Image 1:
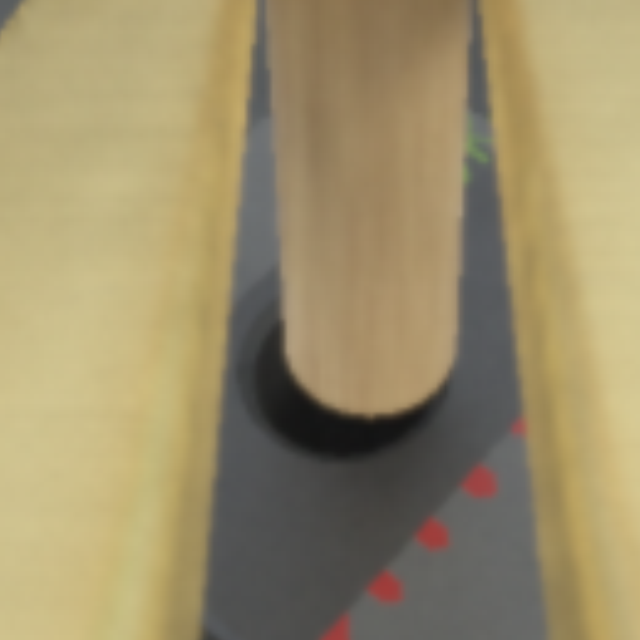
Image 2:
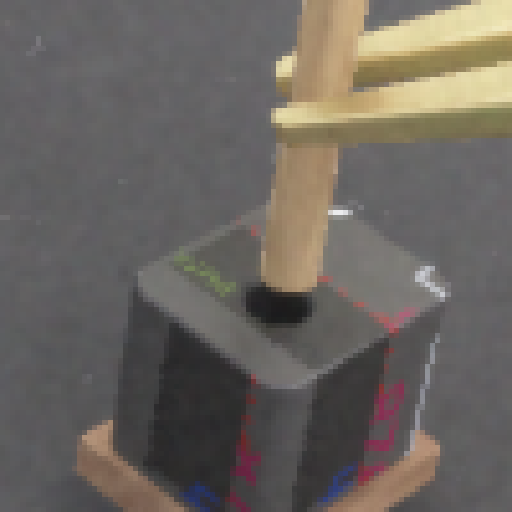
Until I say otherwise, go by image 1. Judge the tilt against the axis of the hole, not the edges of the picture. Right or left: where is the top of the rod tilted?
right
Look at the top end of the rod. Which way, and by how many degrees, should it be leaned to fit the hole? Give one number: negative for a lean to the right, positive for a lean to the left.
+3°
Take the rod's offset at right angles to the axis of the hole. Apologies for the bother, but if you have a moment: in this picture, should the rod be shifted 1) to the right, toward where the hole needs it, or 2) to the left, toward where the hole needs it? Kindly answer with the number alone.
2
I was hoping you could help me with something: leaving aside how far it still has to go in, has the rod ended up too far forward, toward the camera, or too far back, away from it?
forward
